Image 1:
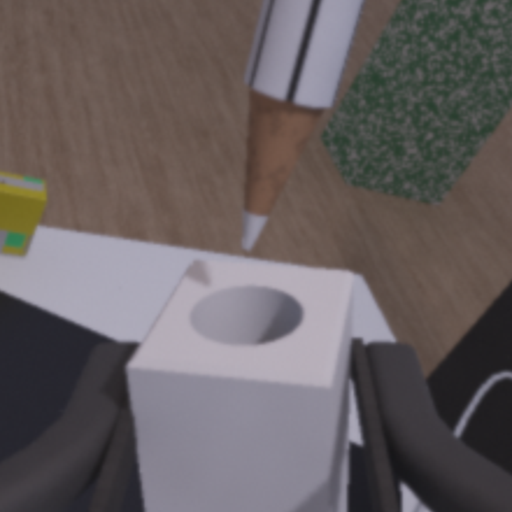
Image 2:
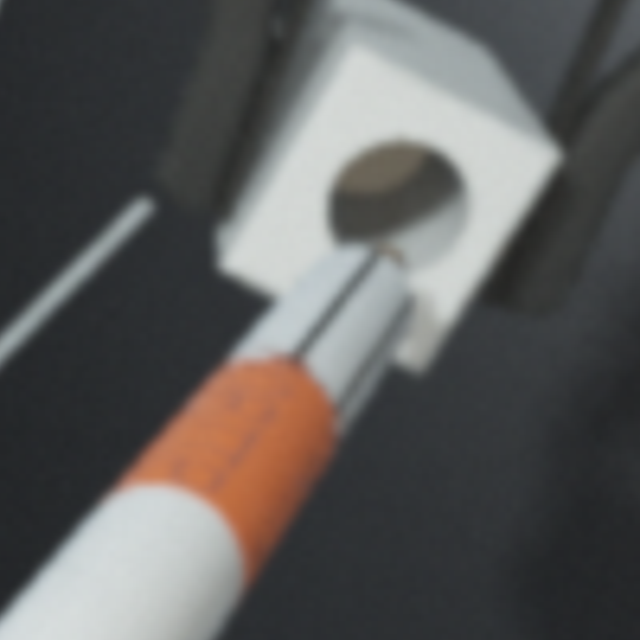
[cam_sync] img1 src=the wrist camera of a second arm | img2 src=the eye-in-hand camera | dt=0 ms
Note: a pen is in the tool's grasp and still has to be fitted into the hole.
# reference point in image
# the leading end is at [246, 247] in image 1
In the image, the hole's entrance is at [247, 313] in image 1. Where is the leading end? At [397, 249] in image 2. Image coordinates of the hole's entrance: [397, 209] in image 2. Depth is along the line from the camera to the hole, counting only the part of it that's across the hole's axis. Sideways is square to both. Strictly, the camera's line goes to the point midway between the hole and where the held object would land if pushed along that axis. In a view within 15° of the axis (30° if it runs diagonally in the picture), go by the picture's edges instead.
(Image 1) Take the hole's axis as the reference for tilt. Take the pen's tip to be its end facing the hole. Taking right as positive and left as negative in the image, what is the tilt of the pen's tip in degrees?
-16°
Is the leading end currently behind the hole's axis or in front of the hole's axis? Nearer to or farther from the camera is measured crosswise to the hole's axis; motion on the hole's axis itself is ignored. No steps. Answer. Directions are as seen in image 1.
Behind
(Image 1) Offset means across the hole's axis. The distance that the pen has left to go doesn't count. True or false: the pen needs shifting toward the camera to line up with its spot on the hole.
True
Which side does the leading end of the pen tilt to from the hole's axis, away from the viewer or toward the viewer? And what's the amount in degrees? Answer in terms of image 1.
3° toward
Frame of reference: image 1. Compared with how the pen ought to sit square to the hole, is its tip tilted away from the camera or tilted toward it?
Toward it
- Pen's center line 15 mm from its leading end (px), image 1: [278, 131]
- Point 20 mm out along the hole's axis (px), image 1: [240, 162]
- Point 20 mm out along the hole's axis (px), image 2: [419, 267]
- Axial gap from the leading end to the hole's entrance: 8.3 mm
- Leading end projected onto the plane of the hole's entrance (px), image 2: [389, 225]
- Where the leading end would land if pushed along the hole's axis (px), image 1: [248, 306]
